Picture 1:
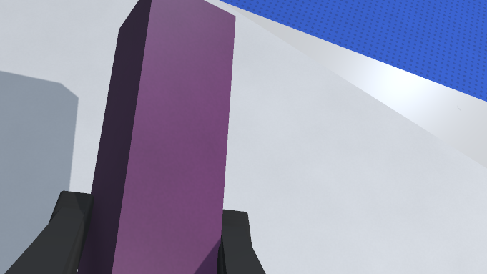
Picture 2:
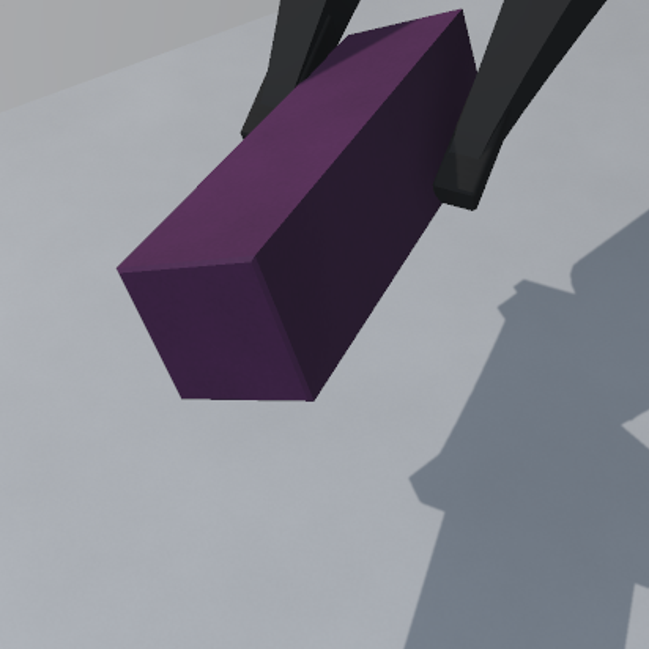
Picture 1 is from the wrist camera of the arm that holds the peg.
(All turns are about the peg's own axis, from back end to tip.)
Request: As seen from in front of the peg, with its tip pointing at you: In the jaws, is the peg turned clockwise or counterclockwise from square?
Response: counterclockwise
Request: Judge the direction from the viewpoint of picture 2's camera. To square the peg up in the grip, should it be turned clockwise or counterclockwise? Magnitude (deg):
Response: clockwise, 24°
